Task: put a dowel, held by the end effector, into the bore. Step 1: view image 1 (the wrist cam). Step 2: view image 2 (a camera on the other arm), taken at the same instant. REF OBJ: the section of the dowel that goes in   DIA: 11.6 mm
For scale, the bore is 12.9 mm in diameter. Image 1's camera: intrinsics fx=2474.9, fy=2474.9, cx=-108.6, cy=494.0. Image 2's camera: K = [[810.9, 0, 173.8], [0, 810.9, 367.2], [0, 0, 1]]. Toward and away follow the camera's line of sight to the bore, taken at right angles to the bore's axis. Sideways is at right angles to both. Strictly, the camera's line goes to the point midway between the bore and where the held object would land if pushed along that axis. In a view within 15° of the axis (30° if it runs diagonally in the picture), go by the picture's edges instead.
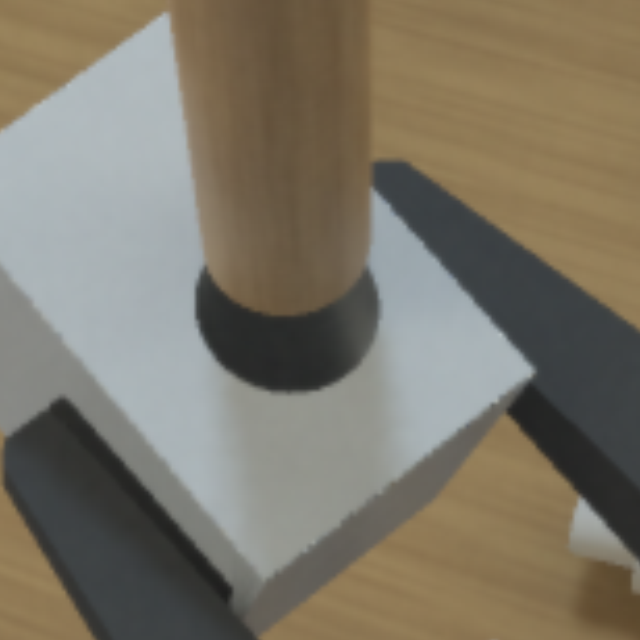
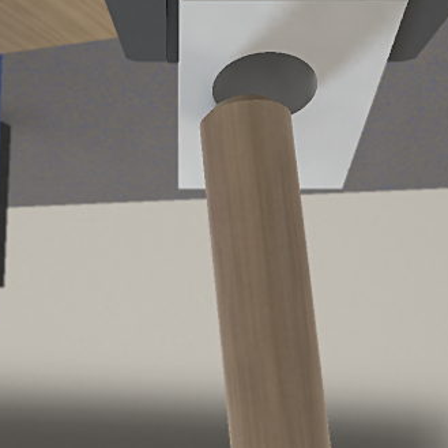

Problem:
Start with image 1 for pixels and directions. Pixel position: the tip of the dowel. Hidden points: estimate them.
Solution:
[287, 249]
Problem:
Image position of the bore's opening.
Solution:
[287, 305]
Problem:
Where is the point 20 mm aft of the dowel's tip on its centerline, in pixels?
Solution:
[277, 109]
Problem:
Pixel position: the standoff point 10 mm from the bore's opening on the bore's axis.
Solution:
[310, 254]
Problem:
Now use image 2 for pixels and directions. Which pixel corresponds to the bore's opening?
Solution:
[264, 88]
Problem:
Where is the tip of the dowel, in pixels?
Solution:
[243, 111]
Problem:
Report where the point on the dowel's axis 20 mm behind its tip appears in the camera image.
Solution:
[260, 262]
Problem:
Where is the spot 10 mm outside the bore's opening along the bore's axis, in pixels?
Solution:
[267, 157]
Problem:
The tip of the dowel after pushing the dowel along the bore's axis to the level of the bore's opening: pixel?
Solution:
[243, 104]
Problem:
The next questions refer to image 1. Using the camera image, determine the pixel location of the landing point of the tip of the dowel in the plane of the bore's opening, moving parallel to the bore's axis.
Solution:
[284, 254]
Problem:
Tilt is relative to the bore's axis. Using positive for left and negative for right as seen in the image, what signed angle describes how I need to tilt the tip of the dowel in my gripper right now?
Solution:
11.3°
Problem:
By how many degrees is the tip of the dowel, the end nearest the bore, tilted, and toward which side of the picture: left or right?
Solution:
11.3° to the right
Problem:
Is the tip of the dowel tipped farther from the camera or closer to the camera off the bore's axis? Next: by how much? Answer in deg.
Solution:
0.4 degrees closer
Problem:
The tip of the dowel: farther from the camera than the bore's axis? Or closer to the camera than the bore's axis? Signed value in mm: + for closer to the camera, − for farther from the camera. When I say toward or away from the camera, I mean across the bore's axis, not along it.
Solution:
-3
